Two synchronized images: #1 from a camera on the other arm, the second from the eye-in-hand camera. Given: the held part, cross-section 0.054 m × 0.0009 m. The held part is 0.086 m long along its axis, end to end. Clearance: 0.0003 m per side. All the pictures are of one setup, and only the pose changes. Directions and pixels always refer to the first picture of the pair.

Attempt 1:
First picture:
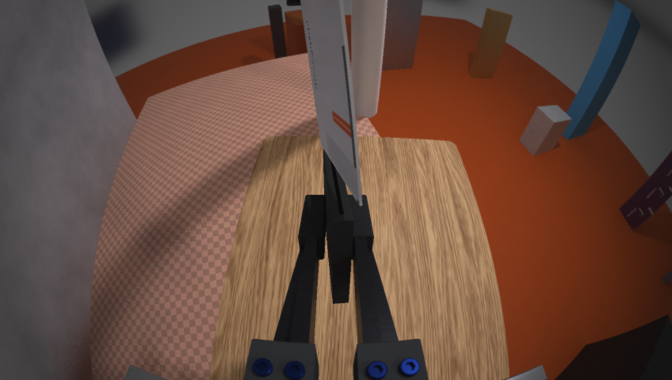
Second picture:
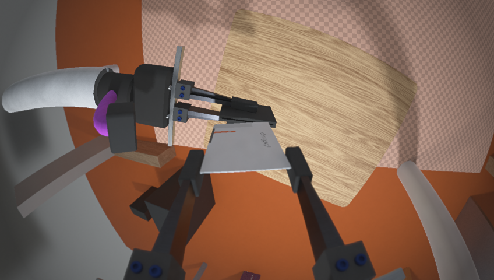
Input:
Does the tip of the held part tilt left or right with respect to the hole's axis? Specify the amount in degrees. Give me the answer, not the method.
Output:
6.6° right

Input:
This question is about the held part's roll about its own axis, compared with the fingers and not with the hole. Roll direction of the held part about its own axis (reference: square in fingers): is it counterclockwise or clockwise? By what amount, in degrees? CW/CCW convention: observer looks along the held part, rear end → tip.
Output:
0.1° counterclockwise

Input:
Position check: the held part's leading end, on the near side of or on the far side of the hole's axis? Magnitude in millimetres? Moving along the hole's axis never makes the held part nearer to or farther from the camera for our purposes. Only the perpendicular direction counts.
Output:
6.9 mm to the near side

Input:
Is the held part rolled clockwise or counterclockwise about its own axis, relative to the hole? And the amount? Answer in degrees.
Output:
10.0° counterclockwise

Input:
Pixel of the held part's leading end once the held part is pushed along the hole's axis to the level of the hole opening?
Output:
(336, 183)

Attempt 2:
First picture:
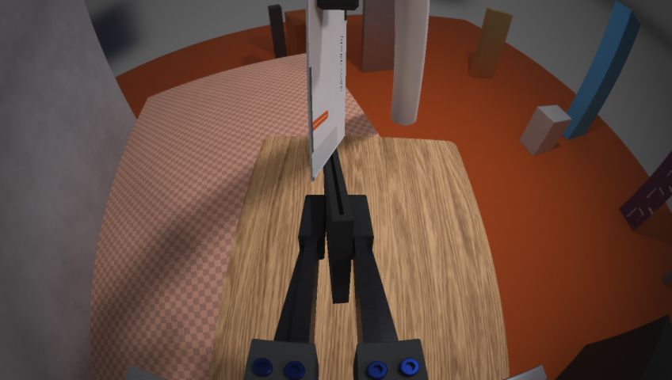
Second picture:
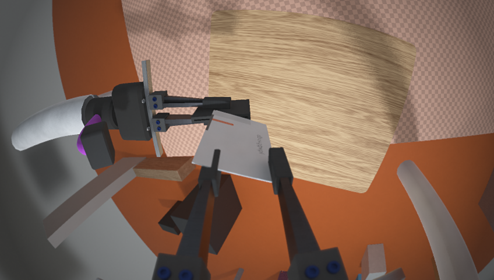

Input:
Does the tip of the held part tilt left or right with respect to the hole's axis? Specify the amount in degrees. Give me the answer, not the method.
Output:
0.3° left

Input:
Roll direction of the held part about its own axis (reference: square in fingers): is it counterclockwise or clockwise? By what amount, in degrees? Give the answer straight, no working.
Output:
18.7° clockwise

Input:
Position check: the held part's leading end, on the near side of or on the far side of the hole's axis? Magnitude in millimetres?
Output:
20.0 mm to the far side

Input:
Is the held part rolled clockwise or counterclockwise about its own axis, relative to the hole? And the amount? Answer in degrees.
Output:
20.3° clockwise

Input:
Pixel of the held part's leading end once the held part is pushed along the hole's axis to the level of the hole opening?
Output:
(330, 155)

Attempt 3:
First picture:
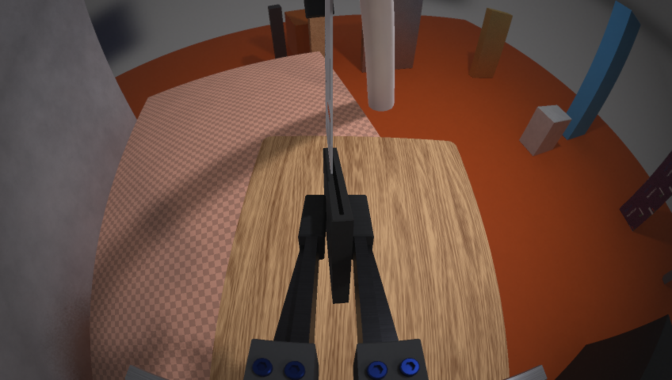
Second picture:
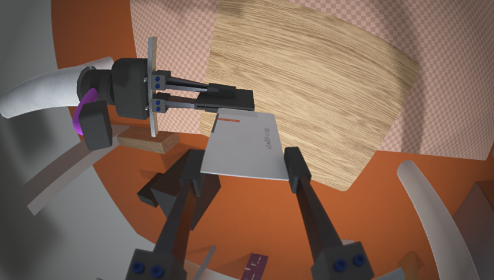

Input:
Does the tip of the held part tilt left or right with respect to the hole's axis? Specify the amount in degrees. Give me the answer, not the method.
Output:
0.1° left

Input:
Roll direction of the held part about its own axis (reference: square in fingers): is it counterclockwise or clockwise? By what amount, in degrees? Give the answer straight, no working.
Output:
8.1° clockwise

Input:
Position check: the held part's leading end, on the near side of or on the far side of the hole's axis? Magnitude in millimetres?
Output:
22.1 mm to the far side

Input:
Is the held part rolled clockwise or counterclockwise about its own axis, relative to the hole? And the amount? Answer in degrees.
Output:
1.1° clockwise

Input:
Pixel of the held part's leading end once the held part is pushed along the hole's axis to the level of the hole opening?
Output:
(328, 153)
